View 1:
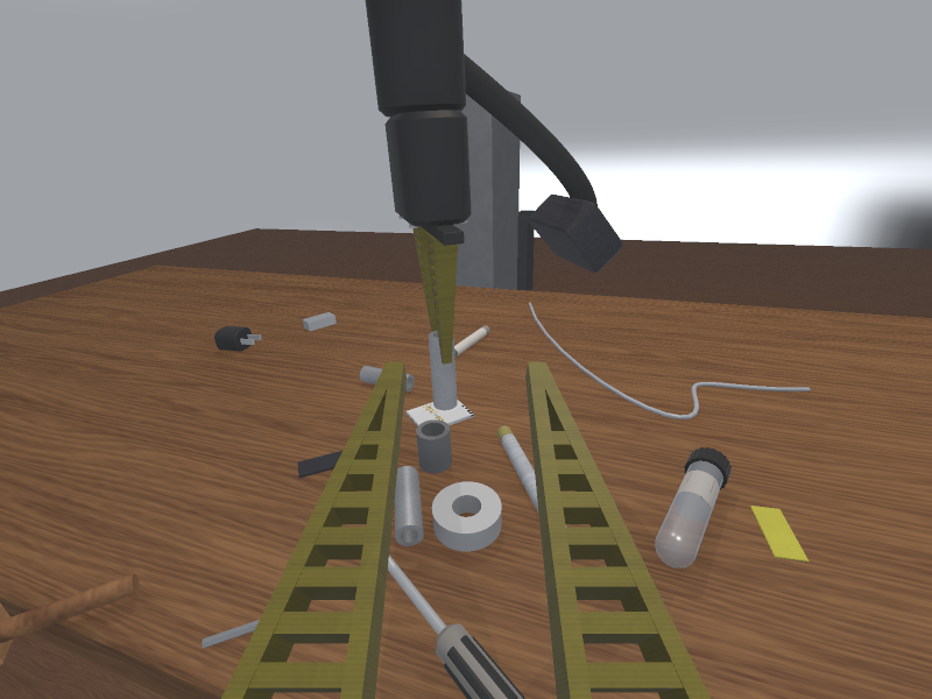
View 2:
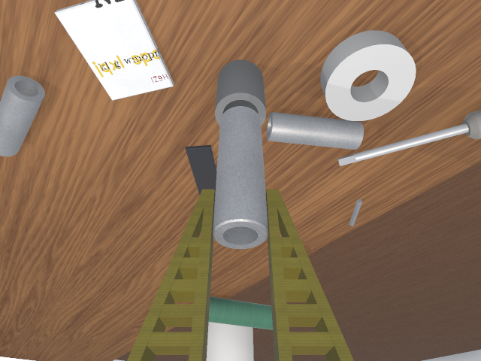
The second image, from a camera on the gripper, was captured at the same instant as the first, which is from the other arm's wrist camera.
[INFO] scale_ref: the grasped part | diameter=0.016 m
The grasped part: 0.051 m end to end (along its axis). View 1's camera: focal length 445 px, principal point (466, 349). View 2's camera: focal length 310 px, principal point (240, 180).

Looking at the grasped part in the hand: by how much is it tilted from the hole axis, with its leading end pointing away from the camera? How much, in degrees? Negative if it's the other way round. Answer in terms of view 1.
0
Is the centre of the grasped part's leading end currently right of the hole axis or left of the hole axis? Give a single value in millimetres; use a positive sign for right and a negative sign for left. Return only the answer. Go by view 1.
+10
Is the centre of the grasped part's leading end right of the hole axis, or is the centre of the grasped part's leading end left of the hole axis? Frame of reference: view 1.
right
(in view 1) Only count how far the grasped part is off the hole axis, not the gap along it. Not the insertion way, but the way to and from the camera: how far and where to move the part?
2 mm closer to the camera
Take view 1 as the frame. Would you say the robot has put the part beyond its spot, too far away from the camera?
Yes
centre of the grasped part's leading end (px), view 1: (445, 403)
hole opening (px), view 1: (433, 429)
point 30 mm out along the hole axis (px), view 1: (429, 391)
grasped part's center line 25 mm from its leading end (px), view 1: (443, 371)
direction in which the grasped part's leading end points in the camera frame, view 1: [0.04, 0.90, 0.42]
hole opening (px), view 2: (240, 115)
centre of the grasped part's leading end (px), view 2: (240, 123)
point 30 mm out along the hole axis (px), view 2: (240, 162)
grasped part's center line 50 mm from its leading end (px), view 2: (240, 233)
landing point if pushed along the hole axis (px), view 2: (240, 96)
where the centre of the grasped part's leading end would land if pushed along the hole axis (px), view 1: (446, 426)
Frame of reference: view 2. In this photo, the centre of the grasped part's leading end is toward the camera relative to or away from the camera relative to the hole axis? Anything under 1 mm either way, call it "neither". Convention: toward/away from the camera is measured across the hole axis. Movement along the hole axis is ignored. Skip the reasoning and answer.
toward
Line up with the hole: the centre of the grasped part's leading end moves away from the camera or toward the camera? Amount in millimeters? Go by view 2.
away, 10 mm
